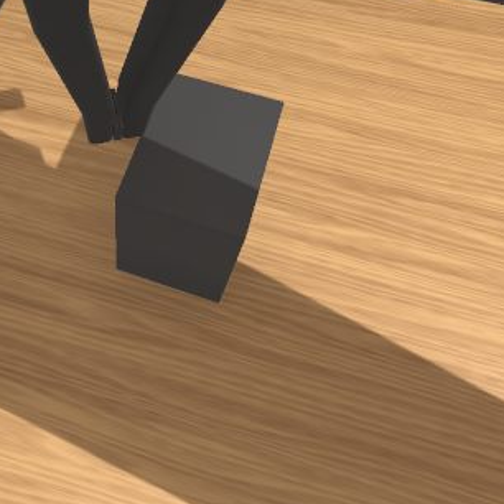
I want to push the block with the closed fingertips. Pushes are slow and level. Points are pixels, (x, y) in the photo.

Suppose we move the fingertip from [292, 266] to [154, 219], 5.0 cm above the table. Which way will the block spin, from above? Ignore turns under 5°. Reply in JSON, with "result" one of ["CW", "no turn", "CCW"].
{"result": "CW"}
